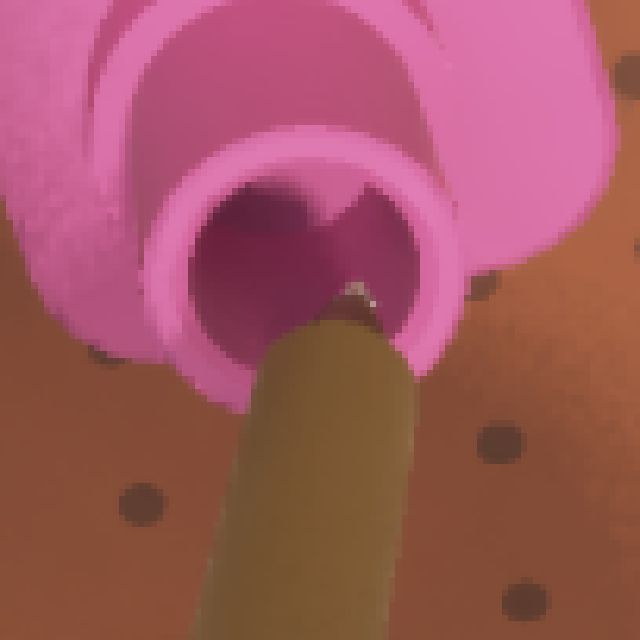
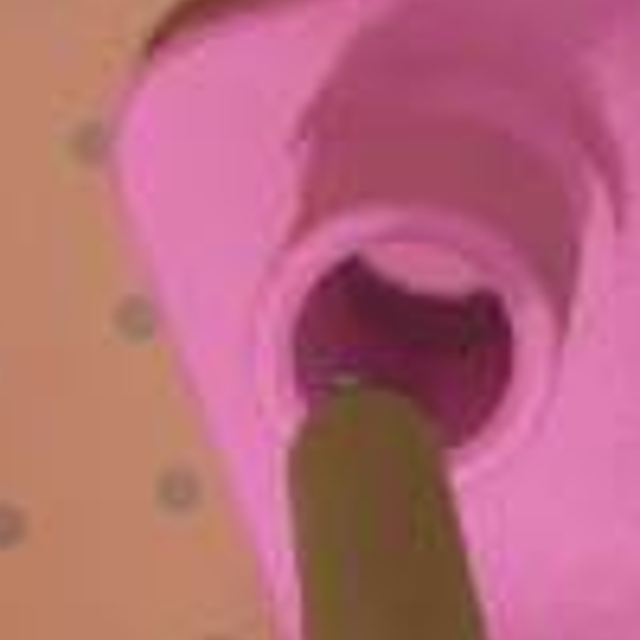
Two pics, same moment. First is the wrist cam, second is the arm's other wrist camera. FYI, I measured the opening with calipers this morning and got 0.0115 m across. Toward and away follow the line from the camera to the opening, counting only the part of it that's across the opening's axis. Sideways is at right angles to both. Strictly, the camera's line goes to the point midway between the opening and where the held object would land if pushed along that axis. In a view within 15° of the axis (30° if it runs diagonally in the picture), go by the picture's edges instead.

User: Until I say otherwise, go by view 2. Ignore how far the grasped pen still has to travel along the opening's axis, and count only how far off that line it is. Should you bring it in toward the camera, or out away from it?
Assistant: In toward the camera
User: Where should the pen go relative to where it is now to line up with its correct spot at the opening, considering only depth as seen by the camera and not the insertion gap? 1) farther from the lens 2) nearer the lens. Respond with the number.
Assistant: 2
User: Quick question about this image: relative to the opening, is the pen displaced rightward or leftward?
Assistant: It's displaced leftward.
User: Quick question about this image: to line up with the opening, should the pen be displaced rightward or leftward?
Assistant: It should be displaced rightward.
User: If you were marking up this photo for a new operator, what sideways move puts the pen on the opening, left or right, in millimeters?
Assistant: Right, 1.9 mm
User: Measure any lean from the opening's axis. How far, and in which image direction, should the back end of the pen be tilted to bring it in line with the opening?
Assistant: 9° to the left
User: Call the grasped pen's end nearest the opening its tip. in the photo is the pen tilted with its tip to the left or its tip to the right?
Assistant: left
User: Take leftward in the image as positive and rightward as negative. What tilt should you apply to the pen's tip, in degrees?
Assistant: -9°
